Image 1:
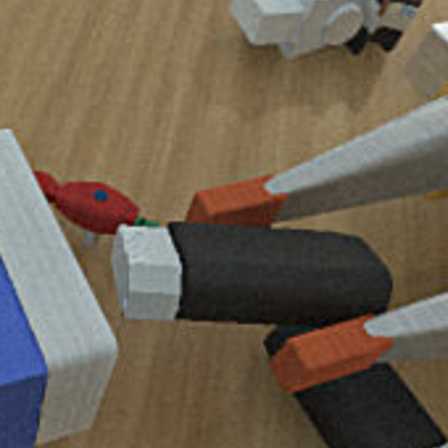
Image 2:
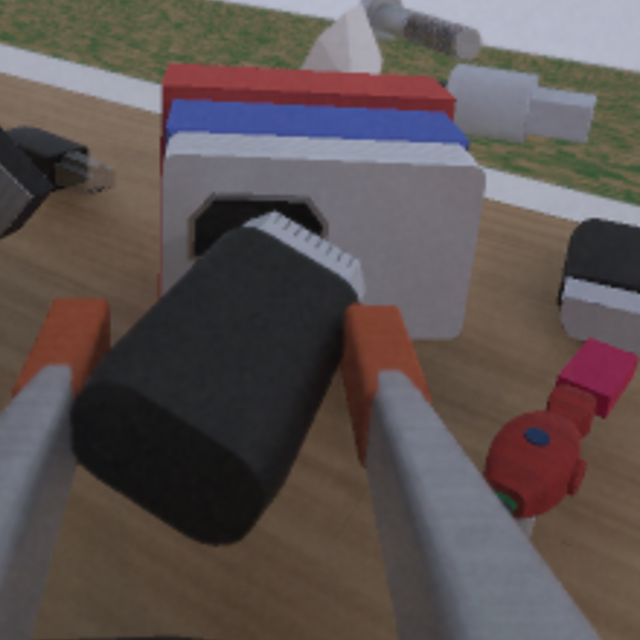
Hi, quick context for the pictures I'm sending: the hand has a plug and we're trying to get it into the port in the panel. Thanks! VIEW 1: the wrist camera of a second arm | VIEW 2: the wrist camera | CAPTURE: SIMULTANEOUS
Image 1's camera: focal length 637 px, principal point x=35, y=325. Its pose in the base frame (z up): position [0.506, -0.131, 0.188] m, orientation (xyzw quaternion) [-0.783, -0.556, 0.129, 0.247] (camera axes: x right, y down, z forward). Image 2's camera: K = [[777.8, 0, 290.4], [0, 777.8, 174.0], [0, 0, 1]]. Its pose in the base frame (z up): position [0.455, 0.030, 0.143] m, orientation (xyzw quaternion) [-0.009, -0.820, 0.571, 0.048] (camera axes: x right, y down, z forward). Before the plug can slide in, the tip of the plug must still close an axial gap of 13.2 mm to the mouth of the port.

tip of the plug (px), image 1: x=119, y=265
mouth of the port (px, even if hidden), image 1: x=71, y=311
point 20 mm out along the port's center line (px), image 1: x=163, y=285
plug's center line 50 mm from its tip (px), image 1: x=361, y=280
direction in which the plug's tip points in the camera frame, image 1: [-1.00, -0.05, -0.05]
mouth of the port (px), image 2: x=258, y=229
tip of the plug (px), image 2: x=303, y=260
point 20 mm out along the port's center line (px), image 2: x=262, y=284
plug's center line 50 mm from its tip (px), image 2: x=161, y=464
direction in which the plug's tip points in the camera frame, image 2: [0.30, -0.31, 0.90]
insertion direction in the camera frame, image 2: [-0.07, -0.35, 0.93]
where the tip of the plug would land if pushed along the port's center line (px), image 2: x=297, y=226
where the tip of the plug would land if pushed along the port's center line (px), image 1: x=59, y=281
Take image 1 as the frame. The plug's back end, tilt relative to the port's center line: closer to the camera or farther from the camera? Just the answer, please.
closer
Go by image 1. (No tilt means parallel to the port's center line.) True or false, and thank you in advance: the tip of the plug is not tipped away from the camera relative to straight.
False
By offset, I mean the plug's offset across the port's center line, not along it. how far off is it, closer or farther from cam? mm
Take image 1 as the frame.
farther, 2.8 mm
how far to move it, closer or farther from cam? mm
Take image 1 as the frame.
closer, 2.8 mm
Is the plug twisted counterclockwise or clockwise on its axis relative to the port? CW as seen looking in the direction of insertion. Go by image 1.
clockwise
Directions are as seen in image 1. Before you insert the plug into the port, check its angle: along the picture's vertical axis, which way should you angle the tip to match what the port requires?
Down
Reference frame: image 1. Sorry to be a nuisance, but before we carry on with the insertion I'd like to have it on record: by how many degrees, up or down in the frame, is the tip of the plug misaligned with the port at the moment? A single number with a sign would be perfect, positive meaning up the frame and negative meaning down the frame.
+18°
